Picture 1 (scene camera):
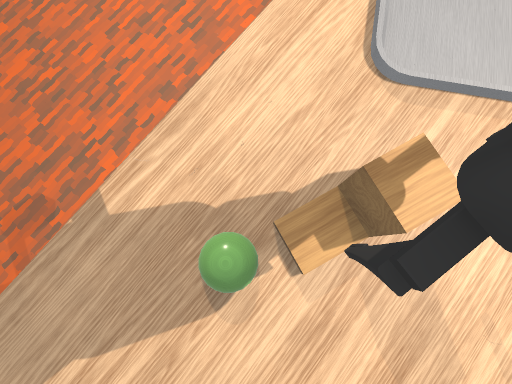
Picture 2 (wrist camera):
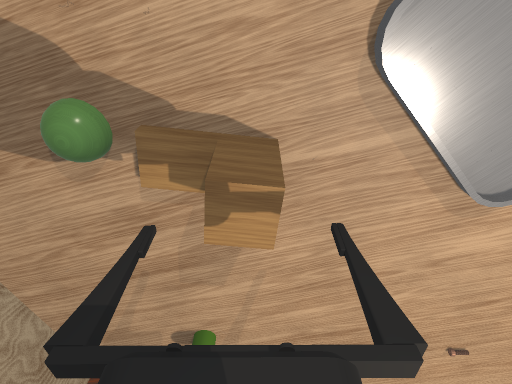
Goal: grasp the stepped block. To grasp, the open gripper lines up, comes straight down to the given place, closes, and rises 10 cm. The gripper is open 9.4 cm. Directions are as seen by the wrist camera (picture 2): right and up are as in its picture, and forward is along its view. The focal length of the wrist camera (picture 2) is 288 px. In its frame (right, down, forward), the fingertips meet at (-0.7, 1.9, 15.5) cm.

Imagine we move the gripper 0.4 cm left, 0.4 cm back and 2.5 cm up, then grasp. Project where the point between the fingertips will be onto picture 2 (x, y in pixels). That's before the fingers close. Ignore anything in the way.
(234, 179)

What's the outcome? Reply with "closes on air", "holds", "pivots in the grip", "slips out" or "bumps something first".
holds

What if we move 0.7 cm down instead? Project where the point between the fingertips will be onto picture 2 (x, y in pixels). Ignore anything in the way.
(243, 239)

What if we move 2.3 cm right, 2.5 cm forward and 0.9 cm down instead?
(281, 236)

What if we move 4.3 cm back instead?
(238, 240)

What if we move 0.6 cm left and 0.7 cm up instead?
(231, 214)

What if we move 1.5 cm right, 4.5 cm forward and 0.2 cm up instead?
(267, 215)

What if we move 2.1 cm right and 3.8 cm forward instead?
(277, 219)

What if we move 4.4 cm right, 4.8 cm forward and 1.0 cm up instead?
(309, 204)
